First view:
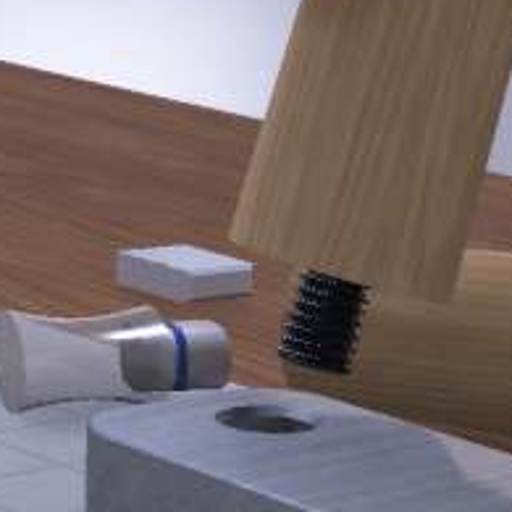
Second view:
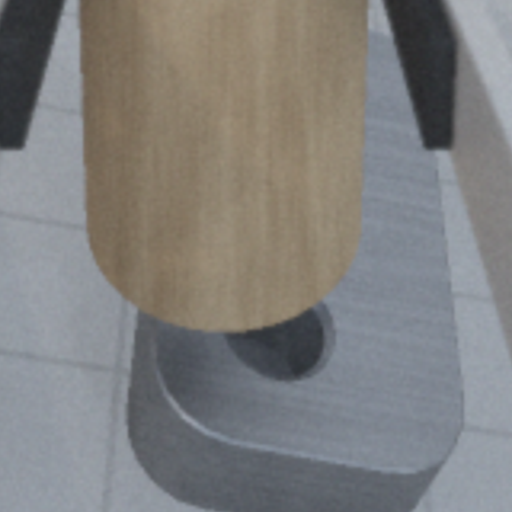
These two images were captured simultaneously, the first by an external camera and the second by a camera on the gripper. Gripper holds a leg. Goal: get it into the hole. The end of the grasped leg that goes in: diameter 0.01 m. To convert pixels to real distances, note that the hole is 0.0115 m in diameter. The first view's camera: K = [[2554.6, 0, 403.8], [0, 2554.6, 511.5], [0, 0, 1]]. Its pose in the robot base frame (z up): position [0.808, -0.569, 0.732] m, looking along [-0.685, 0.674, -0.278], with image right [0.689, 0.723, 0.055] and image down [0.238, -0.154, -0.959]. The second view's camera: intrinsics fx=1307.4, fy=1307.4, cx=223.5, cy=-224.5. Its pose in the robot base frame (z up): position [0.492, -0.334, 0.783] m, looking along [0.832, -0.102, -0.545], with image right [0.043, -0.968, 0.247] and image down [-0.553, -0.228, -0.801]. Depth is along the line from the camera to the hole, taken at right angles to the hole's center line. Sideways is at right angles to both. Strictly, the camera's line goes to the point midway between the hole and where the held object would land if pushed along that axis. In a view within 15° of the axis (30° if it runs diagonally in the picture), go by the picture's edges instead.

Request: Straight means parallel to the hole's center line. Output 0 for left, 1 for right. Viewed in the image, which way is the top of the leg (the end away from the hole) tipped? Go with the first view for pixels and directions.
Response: 1
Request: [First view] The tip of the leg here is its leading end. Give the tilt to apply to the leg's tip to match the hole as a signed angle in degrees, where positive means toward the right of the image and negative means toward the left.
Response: +13°
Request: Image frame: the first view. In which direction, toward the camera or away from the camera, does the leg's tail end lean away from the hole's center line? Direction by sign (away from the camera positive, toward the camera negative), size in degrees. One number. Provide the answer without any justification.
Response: 7
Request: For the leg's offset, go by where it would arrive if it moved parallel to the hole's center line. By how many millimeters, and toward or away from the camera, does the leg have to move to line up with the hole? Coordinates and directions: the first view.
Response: 6.0 mm toward the camera.
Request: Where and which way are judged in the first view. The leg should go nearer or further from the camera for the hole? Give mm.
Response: Nearer, 6.0 mm.
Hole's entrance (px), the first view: (269, 419)
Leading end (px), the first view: (312, 365)
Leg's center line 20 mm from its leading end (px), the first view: (357, 208)
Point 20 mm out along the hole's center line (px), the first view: (276, 257)
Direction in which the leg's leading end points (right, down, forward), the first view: [-0.28, 0.95, 0.15]
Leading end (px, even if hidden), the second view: (223, 291)
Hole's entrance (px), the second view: (278, 324)
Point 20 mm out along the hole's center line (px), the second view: (330, 214)
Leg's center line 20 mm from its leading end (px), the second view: (223, 158)
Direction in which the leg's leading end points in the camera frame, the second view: [0.00, 0.87, 0.50]
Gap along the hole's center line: 5.6 mm
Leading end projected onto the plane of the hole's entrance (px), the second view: (211, 320)
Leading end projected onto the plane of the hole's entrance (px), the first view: (310, 409)
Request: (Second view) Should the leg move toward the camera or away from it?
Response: away
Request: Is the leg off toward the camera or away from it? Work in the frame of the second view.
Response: toward
